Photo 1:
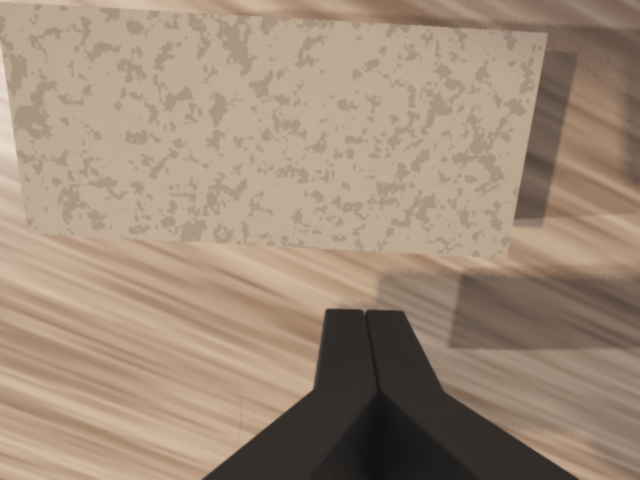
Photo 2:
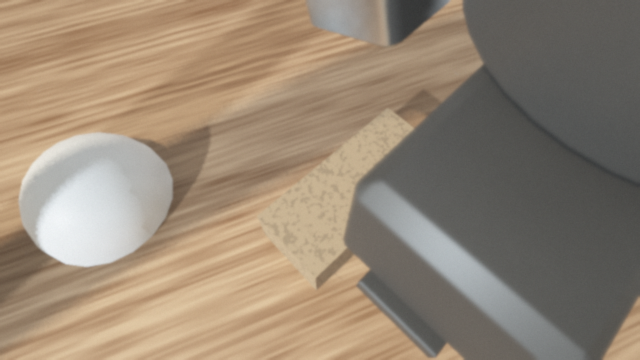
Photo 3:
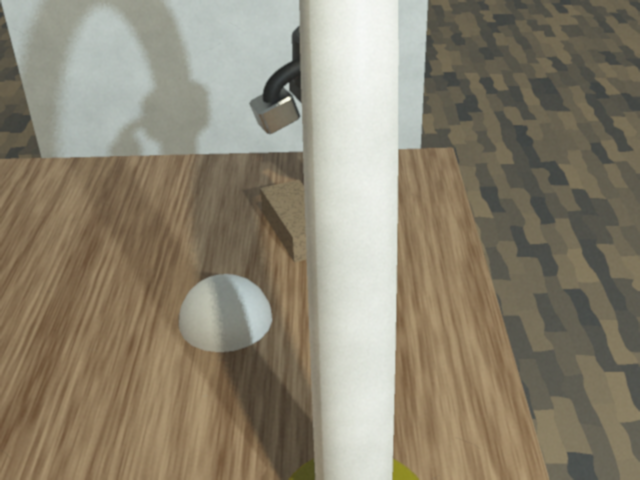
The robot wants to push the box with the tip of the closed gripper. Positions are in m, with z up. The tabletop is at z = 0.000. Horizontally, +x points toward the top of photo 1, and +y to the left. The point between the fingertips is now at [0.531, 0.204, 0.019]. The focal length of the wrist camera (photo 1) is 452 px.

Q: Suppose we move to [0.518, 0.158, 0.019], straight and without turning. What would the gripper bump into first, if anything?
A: Nothing

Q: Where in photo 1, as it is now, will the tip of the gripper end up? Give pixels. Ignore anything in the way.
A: [566, 408]

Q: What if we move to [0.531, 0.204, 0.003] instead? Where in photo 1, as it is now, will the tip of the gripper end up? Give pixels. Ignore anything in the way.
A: [356, 319]
